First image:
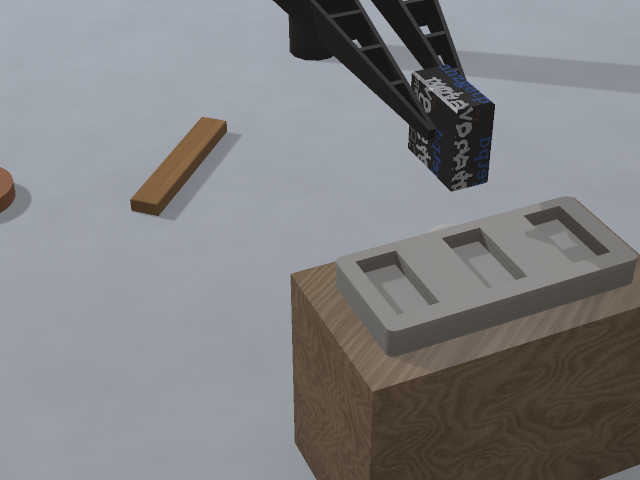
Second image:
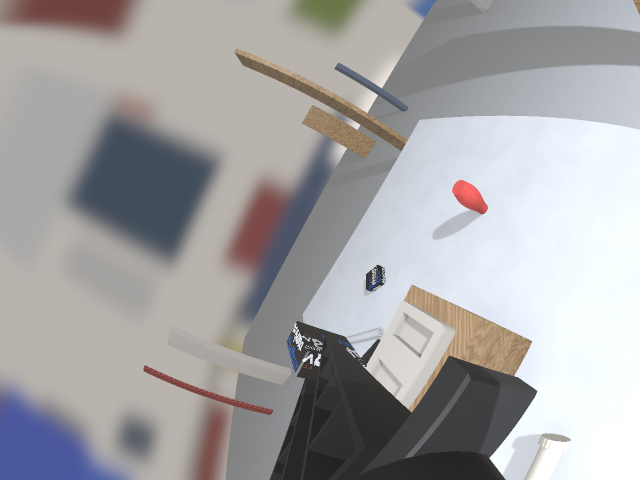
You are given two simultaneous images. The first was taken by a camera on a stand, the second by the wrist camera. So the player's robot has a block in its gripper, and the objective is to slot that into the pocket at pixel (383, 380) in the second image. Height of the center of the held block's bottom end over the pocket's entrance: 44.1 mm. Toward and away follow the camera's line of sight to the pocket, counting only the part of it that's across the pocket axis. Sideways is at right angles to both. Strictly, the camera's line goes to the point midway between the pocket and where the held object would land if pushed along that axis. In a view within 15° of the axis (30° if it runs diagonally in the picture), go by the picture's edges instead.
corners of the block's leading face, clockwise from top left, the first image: [410, 150], [442, 143], [484, 183], [451, 191]
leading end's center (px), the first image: [446, 166]
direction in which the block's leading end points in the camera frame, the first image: [0.00, 0.81, 0.58]
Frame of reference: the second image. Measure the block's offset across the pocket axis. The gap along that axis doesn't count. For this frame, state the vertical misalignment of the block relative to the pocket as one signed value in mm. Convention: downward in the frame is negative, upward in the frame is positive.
+8.9 mm
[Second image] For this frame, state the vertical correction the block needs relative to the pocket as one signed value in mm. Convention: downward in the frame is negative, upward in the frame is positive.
-8.9 mm
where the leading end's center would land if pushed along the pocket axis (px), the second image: [400, 371]
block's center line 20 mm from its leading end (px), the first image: [449, 124]
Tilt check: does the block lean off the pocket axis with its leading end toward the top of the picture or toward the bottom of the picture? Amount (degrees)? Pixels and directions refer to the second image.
0°
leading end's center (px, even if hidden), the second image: [350, 361]
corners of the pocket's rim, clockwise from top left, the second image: [378, 357], [403, 385], [388, 406], [367, 376]
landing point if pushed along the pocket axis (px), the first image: [440, 252]
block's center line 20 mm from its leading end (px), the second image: [322, 353]
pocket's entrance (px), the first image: [483, 256]
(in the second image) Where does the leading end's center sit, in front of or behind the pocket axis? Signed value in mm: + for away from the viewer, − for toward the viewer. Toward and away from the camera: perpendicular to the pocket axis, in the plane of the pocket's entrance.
-16.6
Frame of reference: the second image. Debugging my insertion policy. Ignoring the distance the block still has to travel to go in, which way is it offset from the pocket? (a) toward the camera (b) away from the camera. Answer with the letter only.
a
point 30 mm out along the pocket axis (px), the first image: [489, 199]
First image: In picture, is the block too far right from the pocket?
No
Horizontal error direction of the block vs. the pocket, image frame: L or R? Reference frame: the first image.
L
